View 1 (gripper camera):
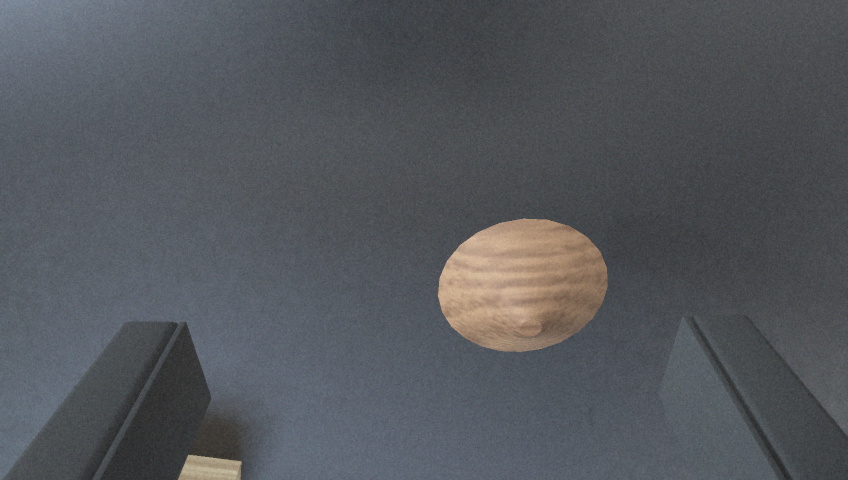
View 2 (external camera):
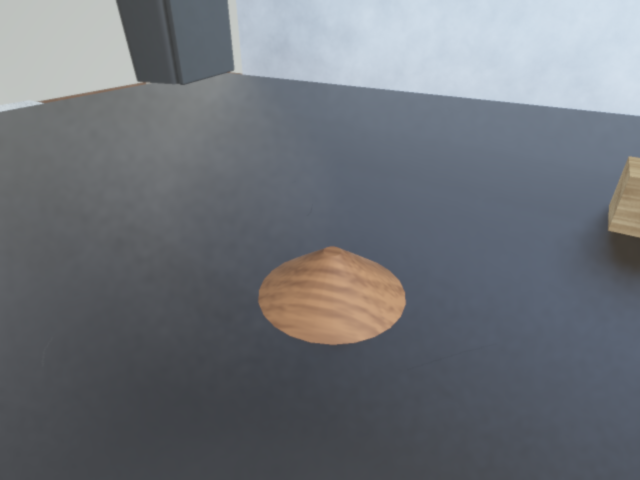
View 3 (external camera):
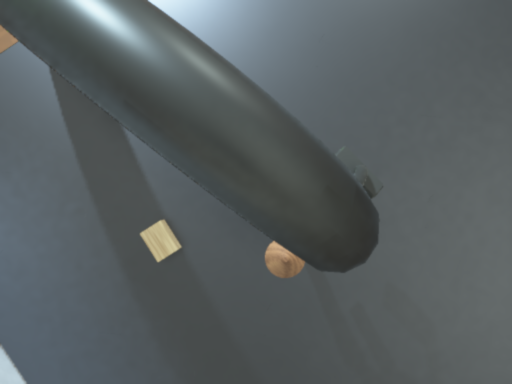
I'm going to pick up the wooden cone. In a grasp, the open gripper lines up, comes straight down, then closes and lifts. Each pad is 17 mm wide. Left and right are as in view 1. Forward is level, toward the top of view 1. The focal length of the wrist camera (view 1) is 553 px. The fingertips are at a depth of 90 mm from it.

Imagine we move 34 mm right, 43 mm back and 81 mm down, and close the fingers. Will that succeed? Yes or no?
No

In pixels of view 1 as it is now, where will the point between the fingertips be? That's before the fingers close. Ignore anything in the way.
(531, 273)

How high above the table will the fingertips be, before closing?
11 mm
